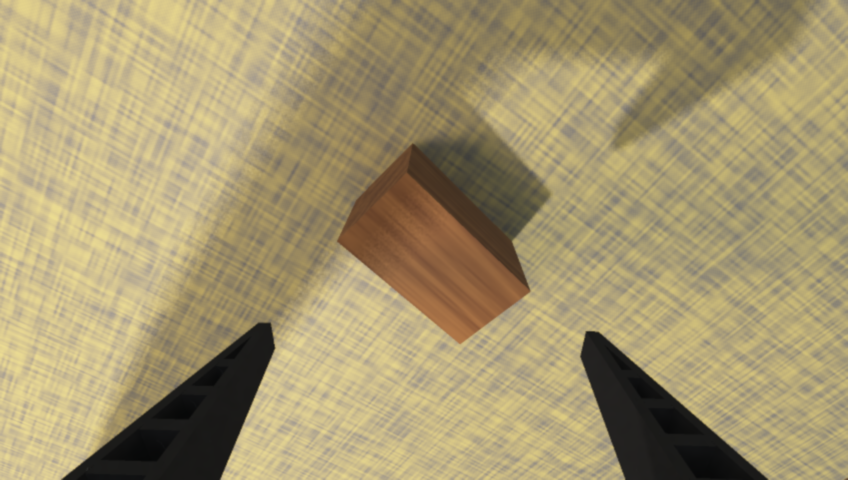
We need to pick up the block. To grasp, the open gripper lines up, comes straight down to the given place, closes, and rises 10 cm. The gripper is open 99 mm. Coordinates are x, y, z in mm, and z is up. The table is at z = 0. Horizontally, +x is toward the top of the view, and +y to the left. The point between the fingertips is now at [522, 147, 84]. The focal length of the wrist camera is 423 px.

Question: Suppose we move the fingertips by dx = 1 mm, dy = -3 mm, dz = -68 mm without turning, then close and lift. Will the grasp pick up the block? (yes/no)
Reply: yes
